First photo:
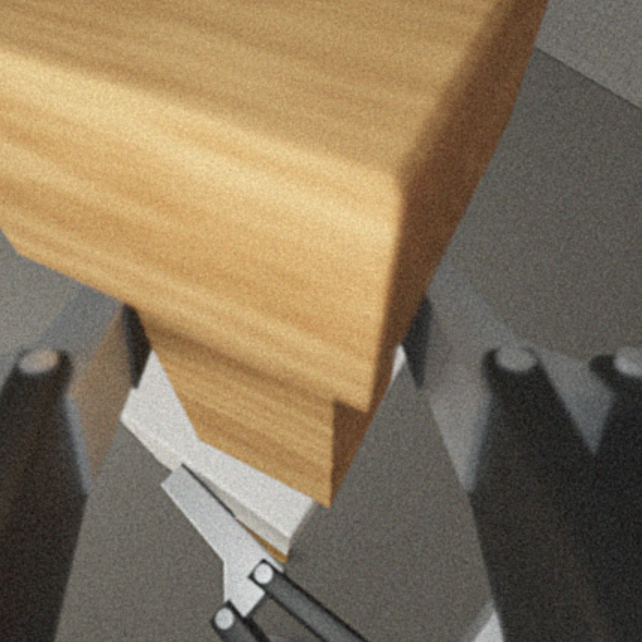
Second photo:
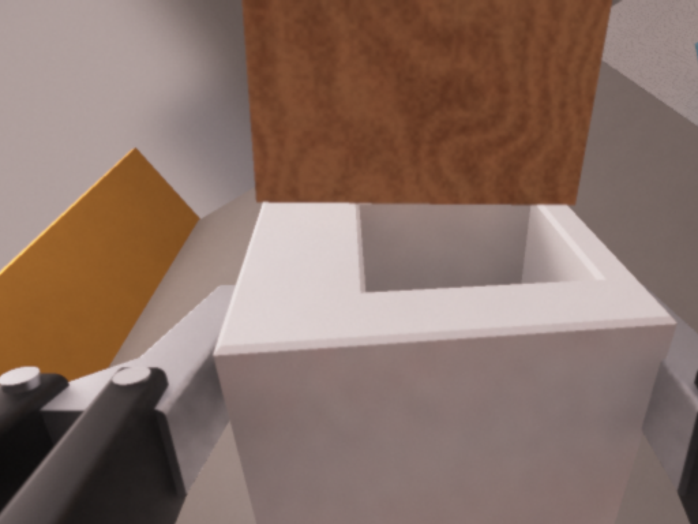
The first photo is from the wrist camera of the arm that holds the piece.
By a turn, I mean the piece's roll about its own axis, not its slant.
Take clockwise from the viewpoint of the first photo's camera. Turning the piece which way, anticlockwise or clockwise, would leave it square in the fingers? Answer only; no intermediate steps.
Anticlockwise
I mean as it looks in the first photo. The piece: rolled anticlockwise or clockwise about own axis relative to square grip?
Clockwise
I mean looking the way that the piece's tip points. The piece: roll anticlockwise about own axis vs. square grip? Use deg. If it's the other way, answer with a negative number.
-29
